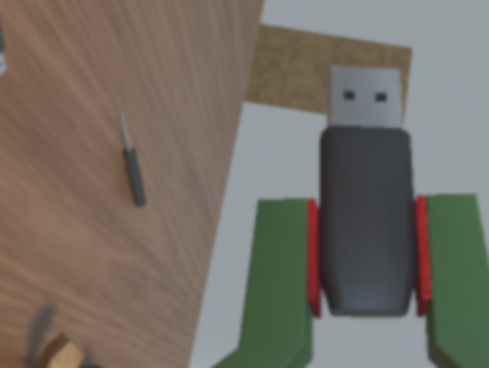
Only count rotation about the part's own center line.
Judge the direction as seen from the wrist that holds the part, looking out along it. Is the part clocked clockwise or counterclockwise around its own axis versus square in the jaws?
clockwise
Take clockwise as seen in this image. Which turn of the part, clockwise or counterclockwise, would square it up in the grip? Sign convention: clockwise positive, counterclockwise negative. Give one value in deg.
-10
